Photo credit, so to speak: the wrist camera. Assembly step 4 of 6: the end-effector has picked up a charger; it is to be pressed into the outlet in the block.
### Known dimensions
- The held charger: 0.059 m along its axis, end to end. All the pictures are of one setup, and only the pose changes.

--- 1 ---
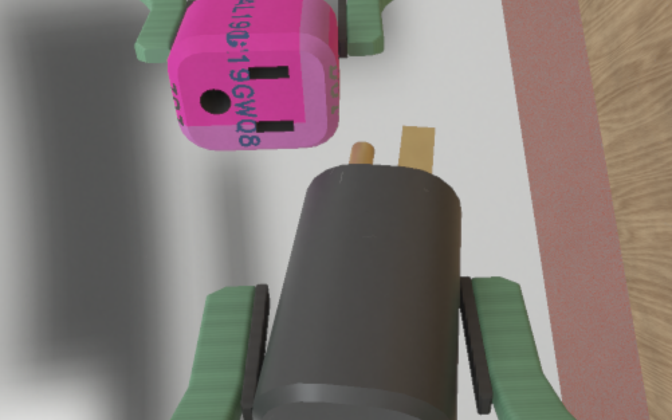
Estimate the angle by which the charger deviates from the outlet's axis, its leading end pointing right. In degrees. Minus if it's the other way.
8
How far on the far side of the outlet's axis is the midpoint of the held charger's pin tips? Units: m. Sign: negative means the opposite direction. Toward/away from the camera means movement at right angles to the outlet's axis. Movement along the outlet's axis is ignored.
0.0077
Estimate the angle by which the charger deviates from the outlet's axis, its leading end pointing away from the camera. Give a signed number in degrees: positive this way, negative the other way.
-6

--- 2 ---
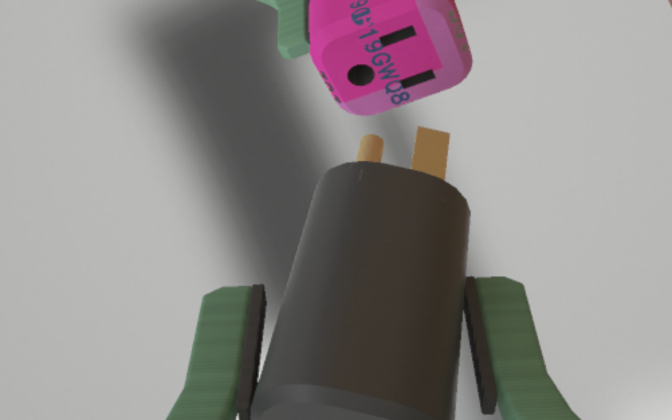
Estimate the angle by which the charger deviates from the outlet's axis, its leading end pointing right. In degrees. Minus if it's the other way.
14
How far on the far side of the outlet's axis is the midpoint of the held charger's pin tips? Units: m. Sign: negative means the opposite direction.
0.0046

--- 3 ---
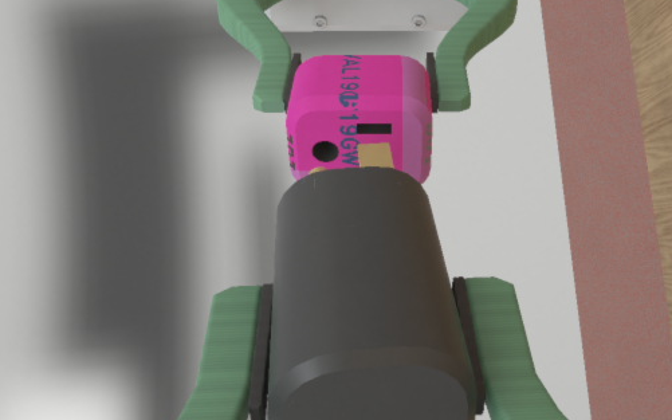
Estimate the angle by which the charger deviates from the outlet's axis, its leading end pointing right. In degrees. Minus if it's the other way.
-6
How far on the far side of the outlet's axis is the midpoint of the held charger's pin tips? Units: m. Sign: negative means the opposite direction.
-0.0049
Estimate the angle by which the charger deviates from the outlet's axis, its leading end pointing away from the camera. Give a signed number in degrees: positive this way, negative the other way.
5

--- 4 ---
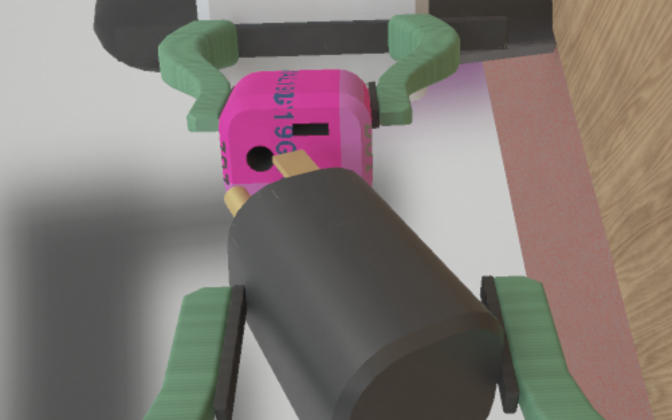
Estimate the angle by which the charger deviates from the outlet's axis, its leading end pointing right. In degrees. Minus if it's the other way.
-29
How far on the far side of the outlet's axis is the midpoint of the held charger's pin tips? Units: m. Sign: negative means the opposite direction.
0.0026
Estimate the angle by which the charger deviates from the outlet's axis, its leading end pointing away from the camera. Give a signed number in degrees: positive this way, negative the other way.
-2

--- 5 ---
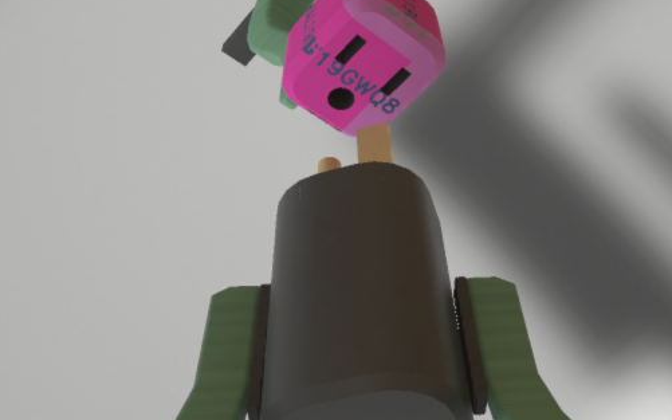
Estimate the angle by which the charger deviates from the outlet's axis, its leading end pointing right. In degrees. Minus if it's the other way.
-1
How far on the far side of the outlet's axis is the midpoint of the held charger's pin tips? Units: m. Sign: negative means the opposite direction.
0.0061
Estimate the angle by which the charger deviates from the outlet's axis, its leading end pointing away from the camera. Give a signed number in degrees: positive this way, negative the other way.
-2

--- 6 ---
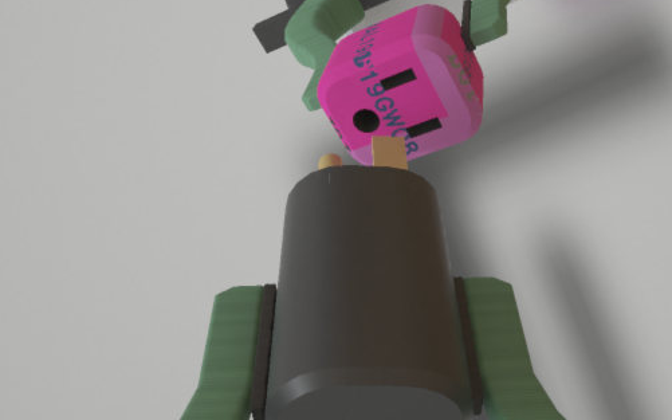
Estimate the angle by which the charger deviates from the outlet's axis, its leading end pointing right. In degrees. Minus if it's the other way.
-12
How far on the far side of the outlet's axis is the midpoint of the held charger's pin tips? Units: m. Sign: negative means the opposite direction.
0.0050
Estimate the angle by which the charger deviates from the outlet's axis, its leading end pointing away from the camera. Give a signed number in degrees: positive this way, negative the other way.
-3

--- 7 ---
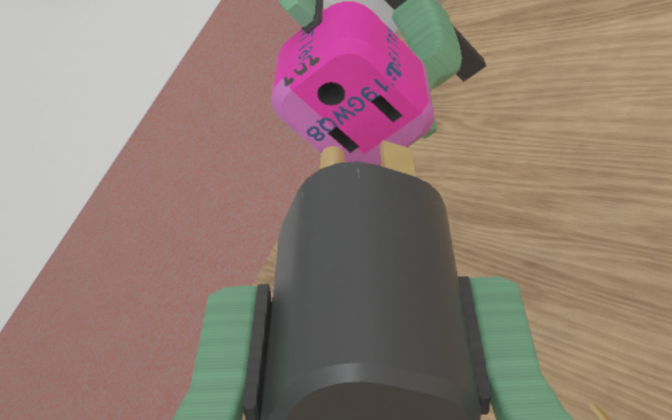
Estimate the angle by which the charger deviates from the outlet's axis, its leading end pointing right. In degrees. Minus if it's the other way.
0
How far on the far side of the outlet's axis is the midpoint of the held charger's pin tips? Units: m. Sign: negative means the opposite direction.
0.0022
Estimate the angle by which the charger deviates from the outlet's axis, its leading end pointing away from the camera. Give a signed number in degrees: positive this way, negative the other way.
0

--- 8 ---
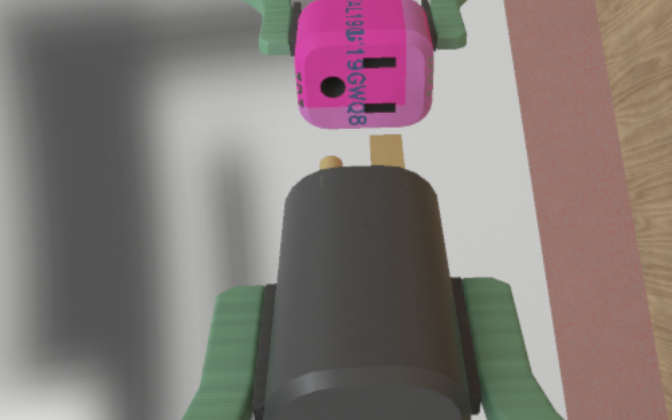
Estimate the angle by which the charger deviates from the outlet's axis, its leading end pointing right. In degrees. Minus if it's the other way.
0
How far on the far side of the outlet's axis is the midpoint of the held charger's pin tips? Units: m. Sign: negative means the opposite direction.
0.0000
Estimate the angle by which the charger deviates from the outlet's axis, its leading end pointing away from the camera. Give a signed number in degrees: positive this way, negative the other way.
0
